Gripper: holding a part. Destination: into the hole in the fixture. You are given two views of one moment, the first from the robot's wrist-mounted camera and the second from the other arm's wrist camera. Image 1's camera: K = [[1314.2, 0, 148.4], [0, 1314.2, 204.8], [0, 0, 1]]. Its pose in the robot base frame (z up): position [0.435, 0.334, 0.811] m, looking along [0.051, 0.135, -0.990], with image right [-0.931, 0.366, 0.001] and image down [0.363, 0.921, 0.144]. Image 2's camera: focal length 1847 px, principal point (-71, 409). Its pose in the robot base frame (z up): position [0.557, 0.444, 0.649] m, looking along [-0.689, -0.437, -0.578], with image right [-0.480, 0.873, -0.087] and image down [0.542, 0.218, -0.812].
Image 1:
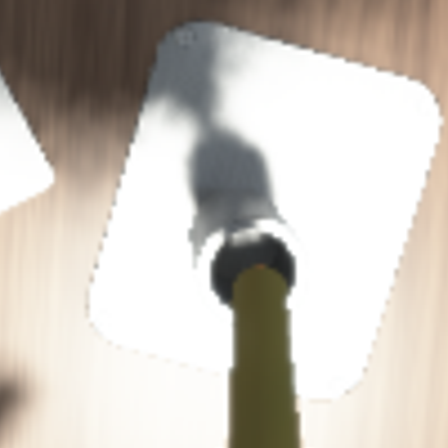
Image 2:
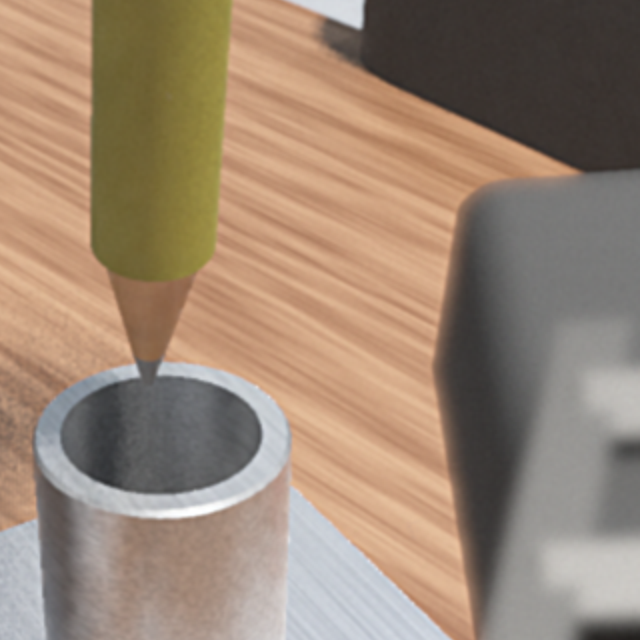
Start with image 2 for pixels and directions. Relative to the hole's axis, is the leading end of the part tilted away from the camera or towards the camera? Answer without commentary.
Away
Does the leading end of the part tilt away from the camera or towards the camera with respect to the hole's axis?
Away
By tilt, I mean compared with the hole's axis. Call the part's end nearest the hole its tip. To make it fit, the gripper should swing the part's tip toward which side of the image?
Right
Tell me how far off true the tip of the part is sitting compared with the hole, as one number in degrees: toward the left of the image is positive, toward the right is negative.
3°
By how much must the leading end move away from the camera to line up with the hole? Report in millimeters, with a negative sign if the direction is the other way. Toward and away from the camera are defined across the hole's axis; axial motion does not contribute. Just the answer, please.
-2.4
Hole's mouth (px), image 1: (253, 273)
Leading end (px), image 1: (259, 265)
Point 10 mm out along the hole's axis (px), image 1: (257, 283)
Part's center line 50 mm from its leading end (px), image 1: (262, 364)
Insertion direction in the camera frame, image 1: [0.00, -0.14, 0.99]
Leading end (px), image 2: (147, 382)
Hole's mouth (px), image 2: (160, 432)
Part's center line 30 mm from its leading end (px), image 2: (157, 104)
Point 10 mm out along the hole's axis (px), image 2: (158, 339)
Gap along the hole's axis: 3.9 mm
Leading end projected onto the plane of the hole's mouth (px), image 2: (148, 417)
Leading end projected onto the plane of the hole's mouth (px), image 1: (257, 261)
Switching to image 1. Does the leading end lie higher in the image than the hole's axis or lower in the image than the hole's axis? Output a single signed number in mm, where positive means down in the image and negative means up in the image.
-2.4
